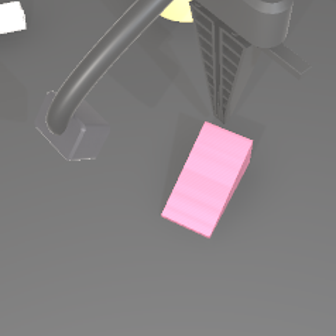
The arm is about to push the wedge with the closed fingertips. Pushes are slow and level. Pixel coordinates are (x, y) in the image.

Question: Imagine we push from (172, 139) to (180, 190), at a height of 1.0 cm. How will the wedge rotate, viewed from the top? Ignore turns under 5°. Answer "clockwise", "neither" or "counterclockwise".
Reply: counterclockwise
